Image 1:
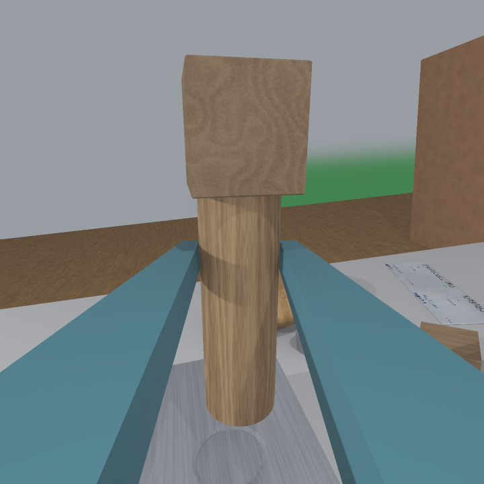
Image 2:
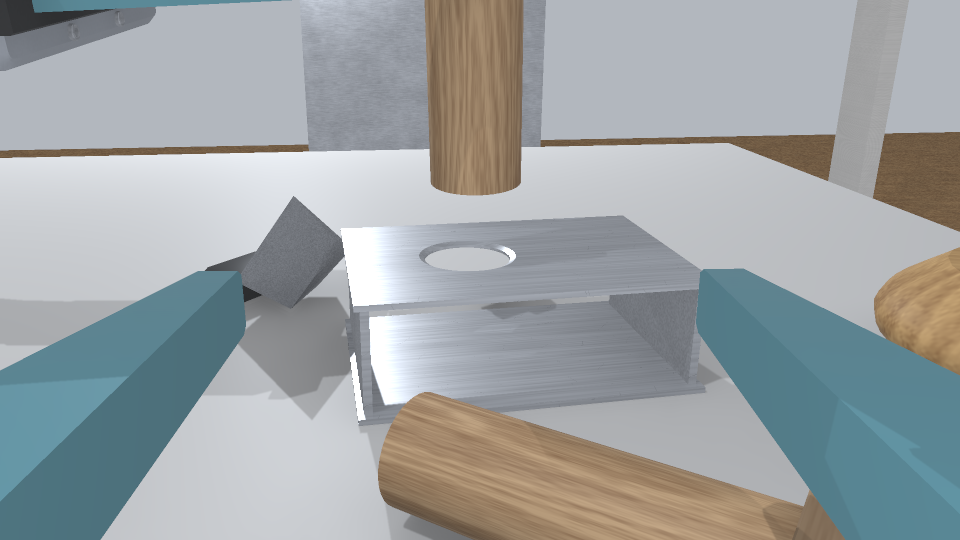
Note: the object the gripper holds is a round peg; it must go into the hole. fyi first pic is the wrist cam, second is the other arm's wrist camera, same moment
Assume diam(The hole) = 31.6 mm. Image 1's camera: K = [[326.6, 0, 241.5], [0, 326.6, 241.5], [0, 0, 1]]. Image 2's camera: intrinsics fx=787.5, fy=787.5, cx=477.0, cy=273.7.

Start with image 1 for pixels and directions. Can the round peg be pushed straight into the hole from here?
Not yet. Swing the round peg's top 5 degrees left, pivoting on its leading end. Shift the round peg 7.9 mm left and 1.9 mm to the near side. Then push it straight in.
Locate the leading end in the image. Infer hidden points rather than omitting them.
(240, 397)
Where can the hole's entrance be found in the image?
(229, 454)
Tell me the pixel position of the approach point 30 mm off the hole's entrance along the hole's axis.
(223, 402)
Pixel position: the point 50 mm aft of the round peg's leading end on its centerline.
(239, 298)
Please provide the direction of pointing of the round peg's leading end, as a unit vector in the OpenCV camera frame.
[0.00, 0.95, 0.30]
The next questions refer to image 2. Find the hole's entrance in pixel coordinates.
(467, 255)
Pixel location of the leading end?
(475, 181)
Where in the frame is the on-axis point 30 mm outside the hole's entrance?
(467, 174)
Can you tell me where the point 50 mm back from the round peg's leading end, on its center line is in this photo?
(474, 31)
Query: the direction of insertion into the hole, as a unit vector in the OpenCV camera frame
[-0.01, 0.94, 0.34]
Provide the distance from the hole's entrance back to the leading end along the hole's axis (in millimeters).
29.5 mm
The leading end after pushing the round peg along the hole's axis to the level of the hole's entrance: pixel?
(475, 261)
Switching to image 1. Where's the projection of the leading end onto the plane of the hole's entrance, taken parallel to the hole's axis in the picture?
(245, 448)
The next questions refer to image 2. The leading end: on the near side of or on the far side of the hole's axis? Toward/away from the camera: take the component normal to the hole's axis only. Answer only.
near side
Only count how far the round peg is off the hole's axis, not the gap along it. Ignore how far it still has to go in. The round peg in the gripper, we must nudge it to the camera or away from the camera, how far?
Away from the camera, 7.6 mm.
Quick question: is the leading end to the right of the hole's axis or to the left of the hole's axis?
right
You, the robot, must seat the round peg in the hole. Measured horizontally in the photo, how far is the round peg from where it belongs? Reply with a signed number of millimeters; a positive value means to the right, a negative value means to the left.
+2.8 mm
